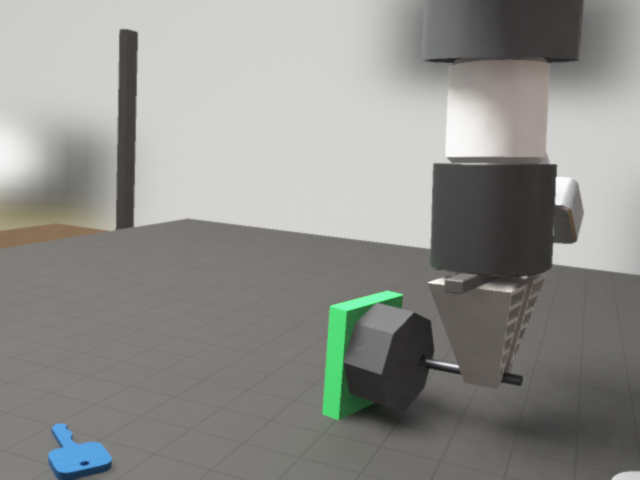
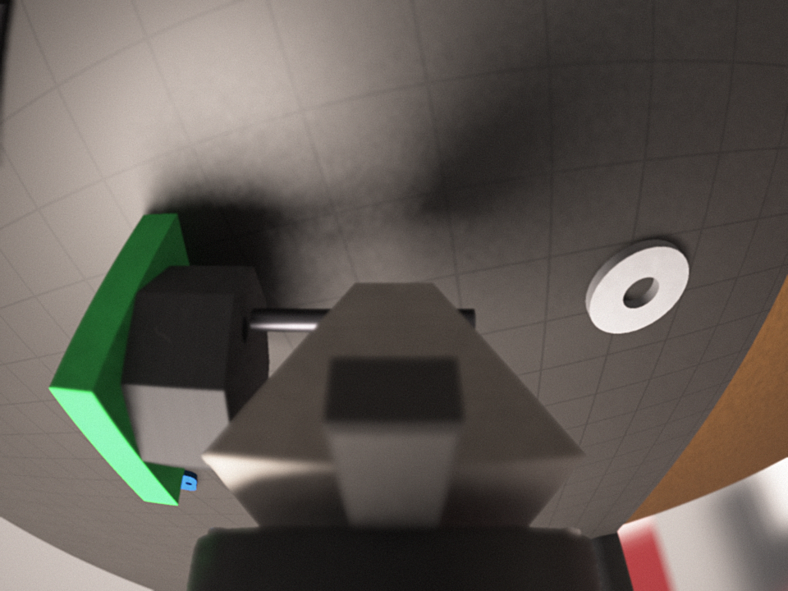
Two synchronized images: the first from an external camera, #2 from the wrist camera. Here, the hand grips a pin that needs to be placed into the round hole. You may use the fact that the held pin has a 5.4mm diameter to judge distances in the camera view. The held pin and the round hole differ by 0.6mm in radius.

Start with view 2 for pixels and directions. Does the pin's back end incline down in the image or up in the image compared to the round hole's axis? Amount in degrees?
0.6° up

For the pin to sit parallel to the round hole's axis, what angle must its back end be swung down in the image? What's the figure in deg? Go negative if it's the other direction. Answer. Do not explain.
0.6

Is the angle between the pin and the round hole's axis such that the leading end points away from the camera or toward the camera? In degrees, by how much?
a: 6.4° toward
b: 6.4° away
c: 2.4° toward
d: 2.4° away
b

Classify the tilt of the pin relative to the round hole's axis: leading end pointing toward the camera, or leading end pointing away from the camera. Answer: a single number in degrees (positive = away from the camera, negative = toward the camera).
6.4

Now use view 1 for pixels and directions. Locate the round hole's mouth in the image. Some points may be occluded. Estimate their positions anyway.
(422, 361)

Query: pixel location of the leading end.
(427, 363)

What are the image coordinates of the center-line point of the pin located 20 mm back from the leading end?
(463, 370)

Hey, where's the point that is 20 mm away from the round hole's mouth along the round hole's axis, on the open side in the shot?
(456, 371)

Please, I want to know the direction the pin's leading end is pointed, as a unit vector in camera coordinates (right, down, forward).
[-0.84, -0.07, 0.54]

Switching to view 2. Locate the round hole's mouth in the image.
(245, 329)

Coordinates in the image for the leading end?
(253, 319)

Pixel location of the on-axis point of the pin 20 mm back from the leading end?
(339, 320)

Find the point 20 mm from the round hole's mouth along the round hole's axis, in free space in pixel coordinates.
(330, 331)

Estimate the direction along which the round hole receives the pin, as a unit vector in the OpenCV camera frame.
[-0.99, -0.02, -0.11]

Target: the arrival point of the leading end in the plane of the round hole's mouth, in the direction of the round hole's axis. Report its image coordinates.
(244, 319)

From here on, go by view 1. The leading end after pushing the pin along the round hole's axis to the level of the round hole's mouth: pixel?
(423, 362)

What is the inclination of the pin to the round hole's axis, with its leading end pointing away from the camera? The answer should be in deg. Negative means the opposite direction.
-3.3

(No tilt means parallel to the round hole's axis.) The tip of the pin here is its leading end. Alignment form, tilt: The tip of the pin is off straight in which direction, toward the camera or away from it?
The tip is off straight by 3.3° toward the camera.
